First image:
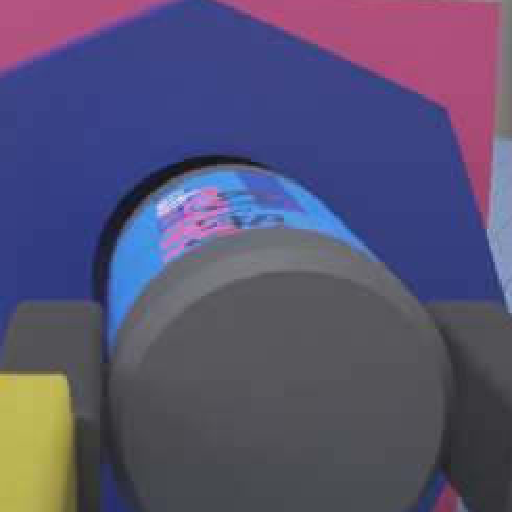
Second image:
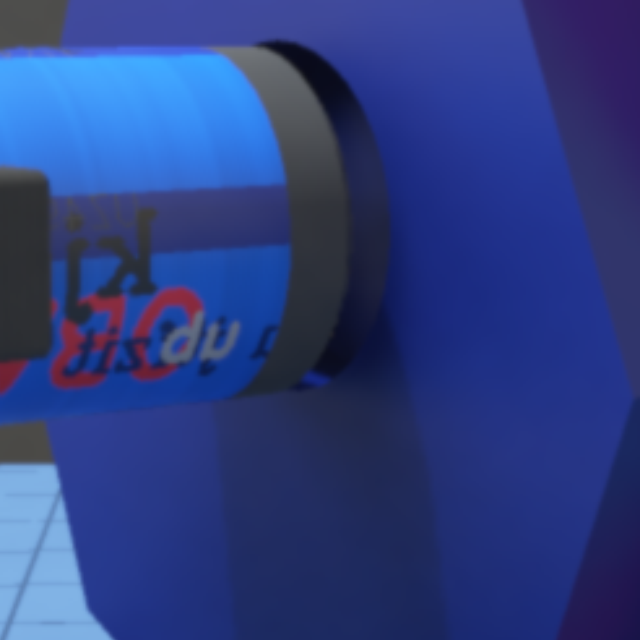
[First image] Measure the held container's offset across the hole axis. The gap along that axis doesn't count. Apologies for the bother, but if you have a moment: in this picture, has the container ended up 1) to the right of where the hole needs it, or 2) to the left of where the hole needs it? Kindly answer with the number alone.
1
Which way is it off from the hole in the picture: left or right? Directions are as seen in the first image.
Right
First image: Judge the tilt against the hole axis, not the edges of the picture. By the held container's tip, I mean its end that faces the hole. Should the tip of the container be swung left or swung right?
It should be swung left.
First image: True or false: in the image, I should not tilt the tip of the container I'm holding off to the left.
False
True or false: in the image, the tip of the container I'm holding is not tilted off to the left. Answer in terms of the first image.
True
